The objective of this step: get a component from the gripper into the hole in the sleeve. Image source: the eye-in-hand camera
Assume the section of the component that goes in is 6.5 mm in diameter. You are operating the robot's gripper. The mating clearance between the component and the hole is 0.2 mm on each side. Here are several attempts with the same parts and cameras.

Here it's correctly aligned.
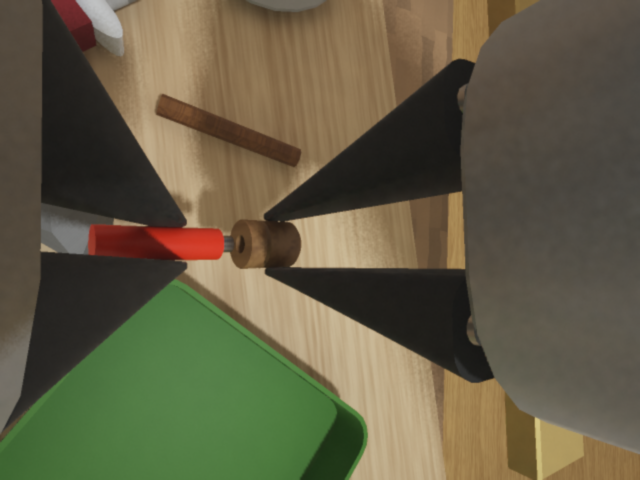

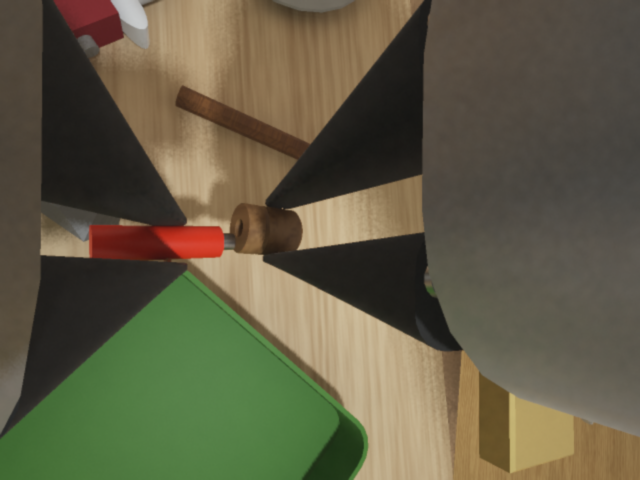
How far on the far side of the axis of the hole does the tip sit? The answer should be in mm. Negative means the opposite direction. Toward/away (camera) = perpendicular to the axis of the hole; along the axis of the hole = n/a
0
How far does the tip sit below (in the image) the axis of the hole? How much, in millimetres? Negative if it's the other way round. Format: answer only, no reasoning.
5
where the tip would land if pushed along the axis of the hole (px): (237, 241)

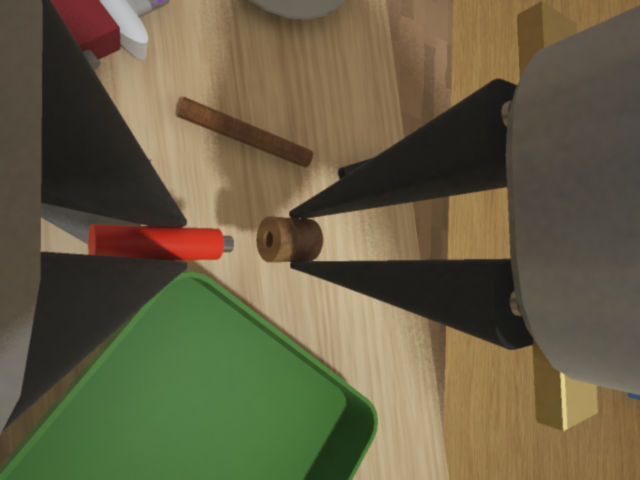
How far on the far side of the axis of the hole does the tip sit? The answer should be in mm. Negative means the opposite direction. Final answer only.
-2
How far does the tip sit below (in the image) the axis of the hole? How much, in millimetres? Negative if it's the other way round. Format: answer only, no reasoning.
2
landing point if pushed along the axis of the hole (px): (270, 244)

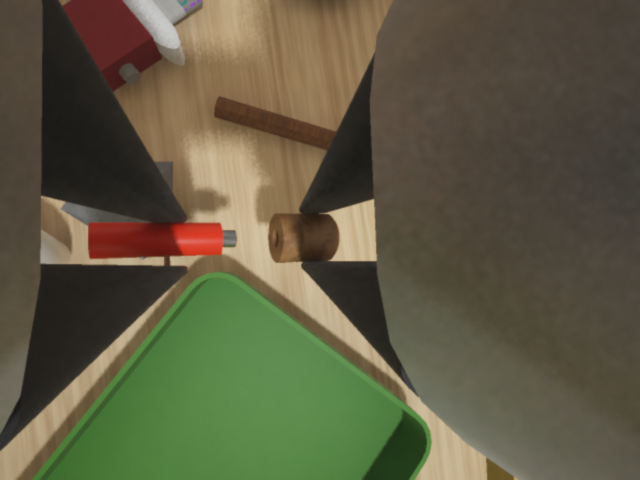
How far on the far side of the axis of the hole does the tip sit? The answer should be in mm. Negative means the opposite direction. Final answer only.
0
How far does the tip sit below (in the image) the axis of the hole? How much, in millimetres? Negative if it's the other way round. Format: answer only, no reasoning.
0
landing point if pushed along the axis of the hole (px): (275, 237)

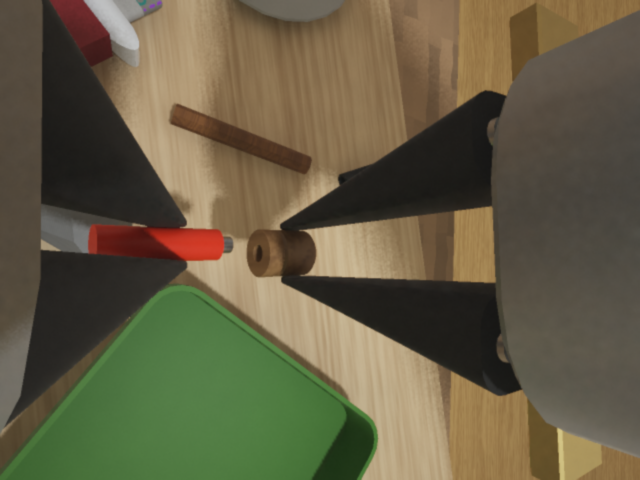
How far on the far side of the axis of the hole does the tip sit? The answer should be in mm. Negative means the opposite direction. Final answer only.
2
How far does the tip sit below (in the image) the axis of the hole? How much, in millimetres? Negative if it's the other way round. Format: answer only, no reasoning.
-3
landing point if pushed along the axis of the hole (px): (255, 245)

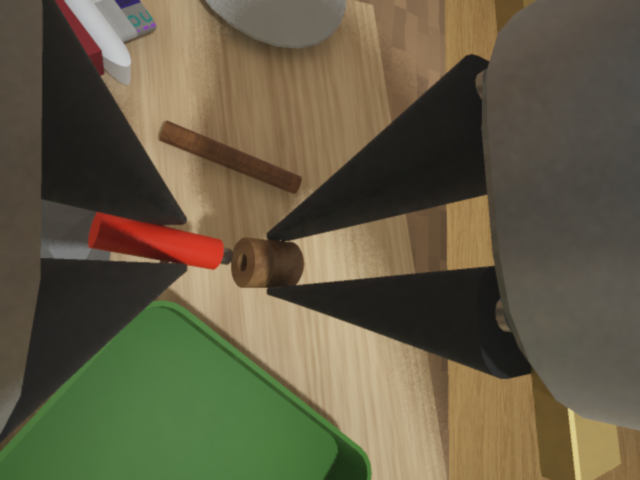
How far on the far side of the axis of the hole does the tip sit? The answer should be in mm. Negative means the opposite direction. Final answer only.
4
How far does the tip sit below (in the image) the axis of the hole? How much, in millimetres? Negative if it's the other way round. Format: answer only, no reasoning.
-2
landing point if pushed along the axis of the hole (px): (237, 257)

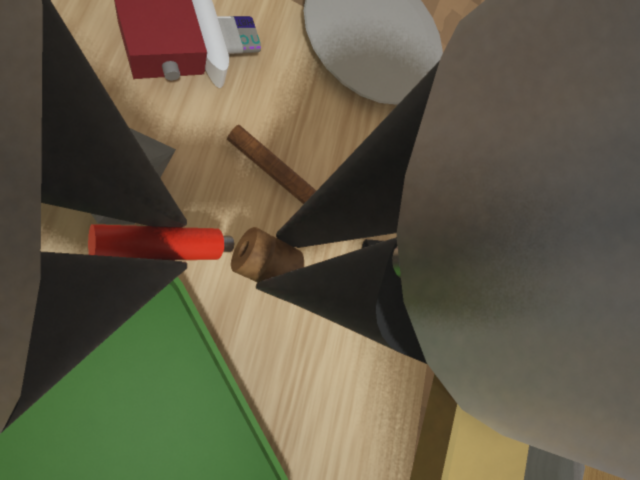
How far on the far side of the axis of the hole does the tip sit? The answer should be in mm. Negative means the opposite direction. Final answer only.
1
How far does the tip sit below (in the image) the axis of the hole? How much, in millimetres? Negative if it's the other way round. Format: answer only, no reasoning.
1
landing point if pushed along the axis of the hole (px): (241, 249)

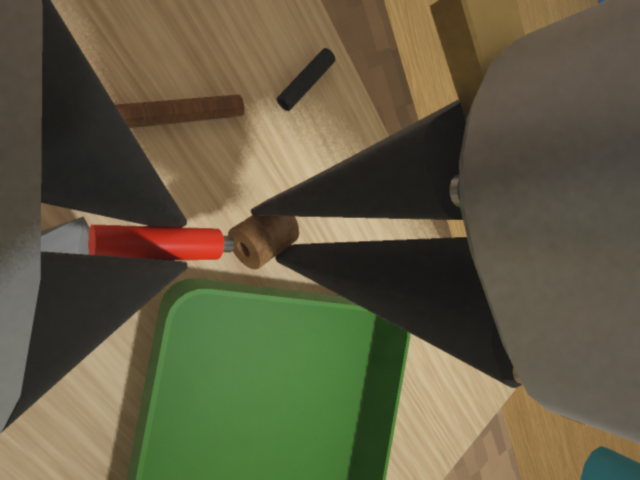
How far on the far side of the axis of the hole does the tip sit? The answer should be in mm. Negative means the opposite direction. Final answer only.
-2
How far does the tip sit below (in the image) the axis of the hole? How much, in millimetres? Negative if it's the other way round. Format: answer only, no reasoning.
-5
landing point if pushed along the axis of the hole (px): (238, 238)
